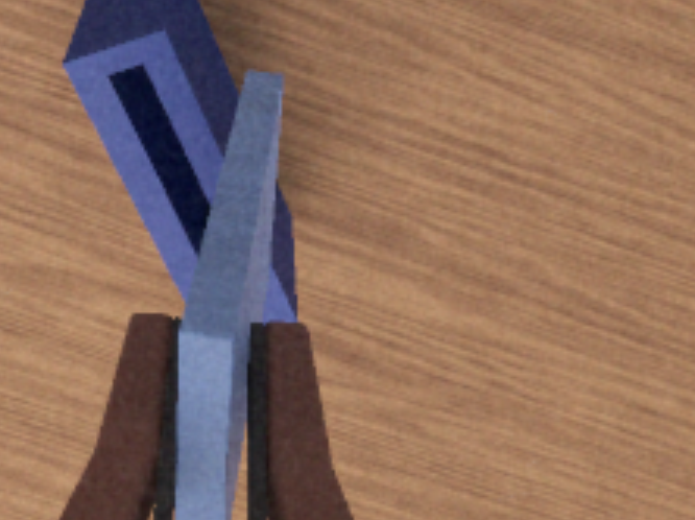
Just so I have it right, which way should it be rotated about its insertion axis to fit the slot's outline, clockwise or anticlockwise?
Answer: Anticlockwise

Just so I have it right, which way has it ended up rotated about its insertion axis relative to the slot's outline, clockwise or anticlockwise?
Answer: Clockwise

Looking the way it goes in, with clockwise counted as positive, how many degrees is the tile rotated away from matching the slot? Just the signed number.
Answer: +23

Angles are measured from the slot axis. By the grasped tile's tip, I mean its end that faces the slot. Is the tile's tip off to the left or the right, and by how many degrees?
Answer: The right, 7°

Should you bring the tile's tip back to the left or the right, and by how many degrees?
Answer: The left, 7°

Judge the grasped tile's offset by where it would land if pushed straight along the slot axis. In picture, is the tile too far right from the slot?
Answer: Yes

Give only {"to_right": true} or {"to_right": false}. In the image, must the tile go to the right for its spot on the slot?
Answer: {"to_right": false}
